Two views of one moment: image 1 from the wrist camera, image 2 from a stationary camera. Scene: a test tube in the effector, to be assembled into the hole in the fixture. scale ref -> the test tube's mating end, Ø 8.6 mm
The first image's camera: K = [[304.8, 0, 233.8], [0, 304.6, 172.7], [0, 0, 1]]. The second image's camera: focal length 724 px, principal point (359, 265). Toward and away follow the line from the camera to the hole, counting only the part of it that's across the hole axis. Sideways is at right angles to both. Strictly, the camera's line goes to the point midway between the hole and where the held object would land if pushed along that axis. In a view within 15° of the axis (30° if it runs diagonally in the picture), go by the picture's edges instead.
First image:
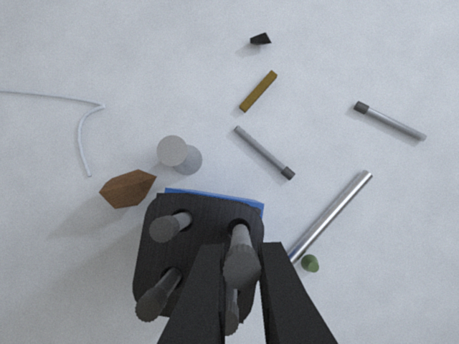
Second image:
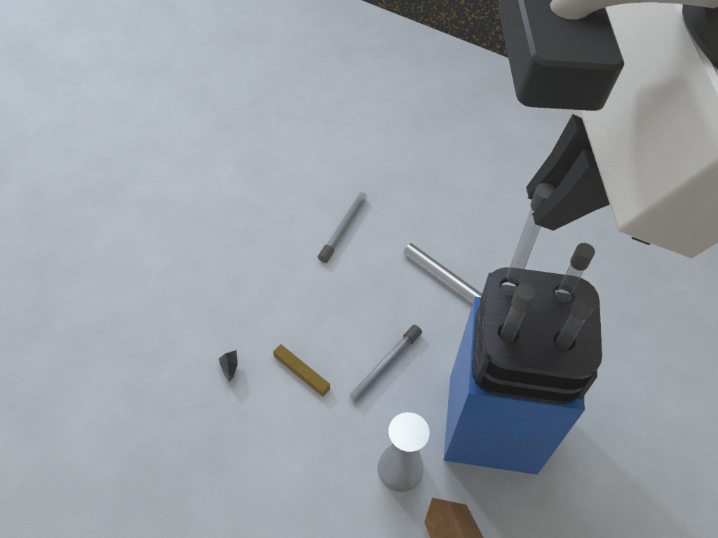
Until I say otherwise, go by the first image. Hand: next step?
It's lined up and straight, so guide it straight in.
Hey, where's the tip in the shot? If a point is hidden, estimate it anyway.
(240, 231)
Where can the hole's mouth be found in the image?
(238, 229)
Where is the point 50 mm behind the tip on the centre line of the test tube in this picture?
(241, 248)
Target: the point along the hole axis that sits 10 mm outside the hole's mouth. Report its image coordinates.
(238, 232)
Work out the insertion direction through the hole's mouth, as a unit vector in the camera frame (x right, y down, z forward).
[0.01, 0.06, 1.00]
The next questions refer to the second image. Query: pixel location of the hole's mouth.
(510, 286)
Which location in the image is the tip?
(512, 278)
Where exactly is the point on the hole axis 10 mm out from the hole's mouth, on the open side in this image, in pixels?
(513, 277)
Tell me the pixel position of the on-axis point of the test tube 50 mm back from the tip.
(531, 230)
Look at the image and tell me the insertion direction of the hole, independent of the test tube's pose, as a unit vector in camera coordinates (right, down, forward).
[-0.03, 0.56, 0.83]
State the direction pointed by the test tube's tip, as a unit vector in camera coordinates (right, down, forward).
[-0.03, 0.56, 0.83]
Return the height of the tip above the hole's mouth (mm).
7.5 mm
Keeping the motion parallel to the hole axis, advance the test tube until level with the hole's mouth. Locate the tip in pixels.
(510, 285)
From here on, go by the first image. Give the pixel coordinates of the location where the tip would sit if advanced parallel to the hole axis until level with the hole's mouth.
(240, 230)
